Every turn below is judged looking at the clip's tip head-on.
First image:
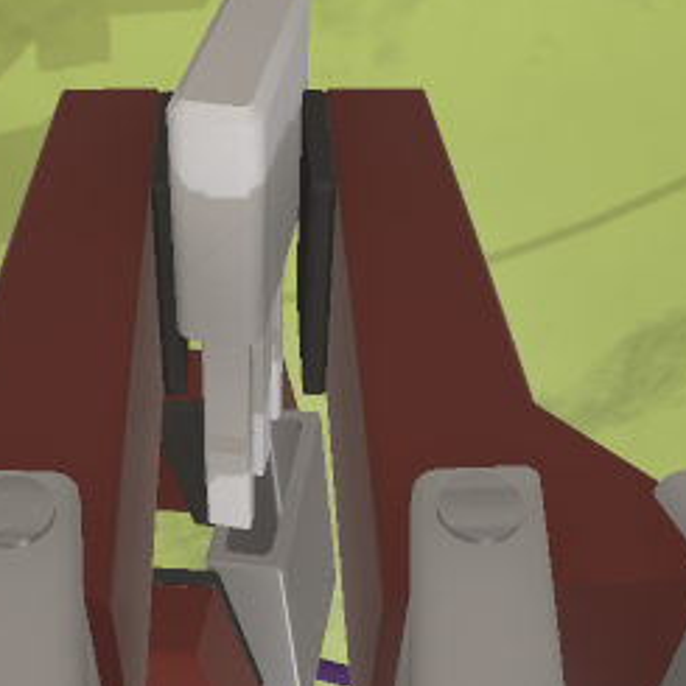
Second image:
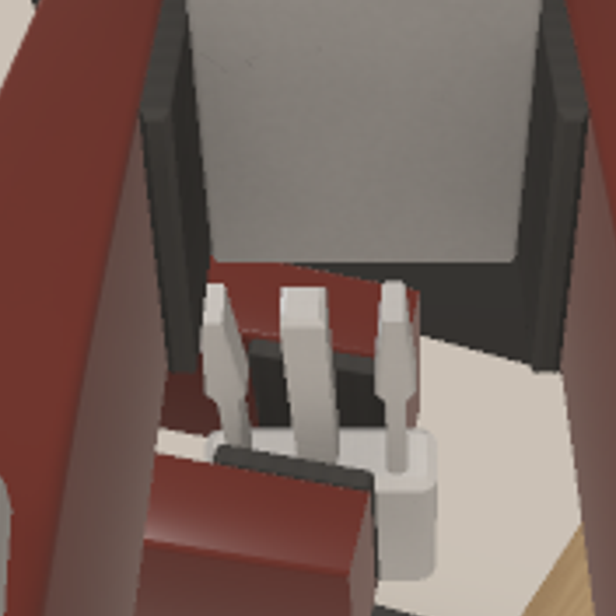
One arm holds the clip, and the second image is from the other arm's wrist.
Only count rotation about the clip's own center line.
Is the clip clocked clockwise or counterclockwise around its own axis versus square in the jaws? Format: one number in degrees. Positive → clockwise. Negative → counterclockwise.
-11.9
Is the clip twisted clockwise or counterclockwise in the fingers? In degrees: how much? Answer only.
Counterclockwise, 11.9°
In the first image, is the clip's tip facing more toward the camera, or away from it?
Away
